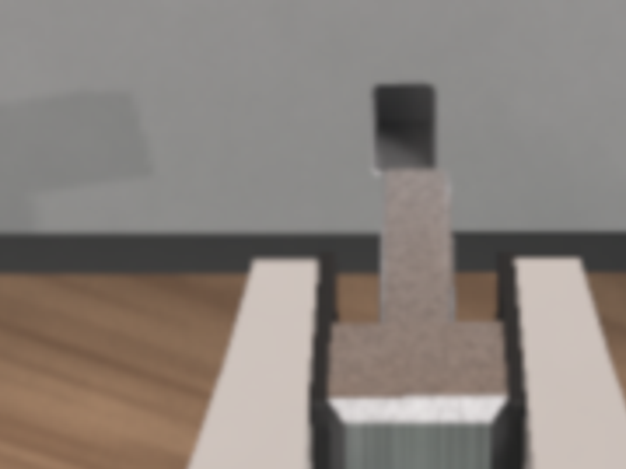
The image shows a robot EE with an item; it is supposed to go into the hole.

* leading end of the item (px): (416, 213)
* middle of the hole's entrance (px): (404, 129)
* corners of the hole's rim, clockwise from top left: (371, 84), (436, 84), (436, 174), (372, 174)
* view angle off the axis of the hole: 23 degrees
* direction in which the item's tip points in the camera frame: [-0.01, -0.58, 0.82]
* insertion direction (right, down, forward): [0.00, -0.47, 0.88]
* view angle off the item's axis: 32 degrees
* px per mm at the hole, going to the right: 12.3
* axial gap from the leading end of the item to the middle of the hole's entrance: 18.5 mm
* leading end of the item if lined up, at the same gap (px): (401, 228)
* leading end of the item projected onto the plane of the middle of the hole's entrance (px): (417, 116)
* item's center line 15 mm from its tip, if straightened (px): (415, 310)
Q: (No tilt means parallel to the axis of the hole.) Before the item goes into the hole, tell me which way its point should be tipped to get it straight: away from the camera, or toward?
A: Away
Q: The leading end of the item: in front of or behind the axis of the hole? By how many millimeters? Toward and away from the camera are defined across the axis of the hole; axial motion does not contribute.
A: 1.2 mm in front
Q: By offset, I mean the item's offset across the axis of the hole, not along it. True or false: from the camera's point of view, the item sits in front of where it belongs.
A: True
